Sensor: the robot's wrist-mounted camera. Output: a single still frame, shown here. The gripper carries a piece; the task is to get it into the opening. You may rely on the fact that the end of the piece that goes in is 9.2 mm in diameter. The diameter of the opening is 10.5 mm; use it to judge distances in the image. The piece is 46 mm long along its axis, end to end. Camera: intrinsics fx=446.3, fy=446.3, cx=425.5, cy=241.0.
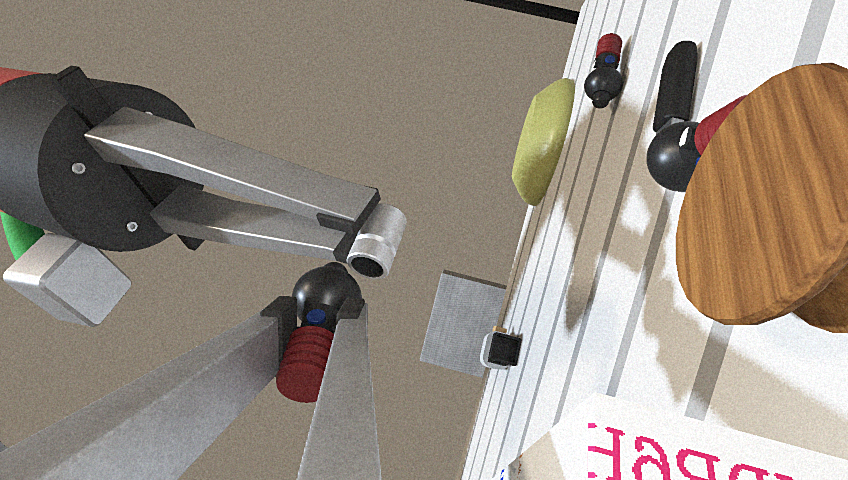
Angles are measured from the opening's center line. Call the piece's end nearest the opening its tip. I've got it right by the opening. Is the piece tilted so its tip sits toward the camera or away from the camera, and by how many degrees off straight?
Tip away from the camera, 21°
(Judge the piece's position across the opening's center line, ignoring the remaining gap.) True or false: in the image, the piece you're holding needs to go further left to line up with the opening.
False
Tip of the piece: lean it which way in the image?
Right
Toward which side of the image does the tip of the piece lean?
Left
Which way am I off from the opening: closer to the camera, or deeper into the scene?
Deeper into the scene.
